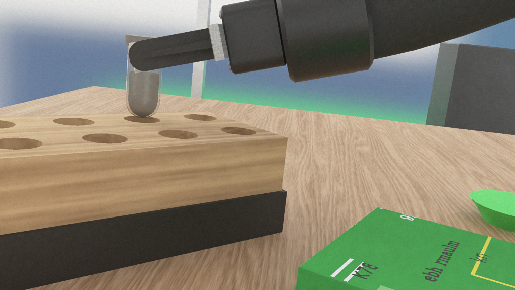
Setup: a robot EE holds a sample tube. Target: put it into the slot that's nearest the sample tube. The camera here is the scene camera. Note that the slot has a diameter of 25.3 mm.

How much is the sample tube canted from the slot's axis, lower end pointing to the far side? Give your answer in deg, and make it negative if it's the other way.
0.0

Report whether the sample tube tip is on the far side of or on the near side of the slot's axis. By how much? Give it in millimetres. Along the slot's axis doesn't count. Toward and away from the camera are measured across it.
Can't tell exactly from this view: somewhere between 5 mm to the near side and 11 mm to the far side. A closer look or another angle would help.
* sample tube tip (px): (142, 117)
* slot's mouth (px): (142, 119)
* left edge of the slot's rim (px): (123, 118)
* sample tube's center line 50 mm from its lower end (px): (146, 45)
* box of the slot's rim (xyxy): [123, 115, 160, 123]
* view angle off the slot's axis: 79.2°
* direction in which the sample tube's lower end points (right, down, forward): [-0.10, 0.97, 0.22]
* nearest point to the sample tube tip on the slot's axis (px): (142, 117)
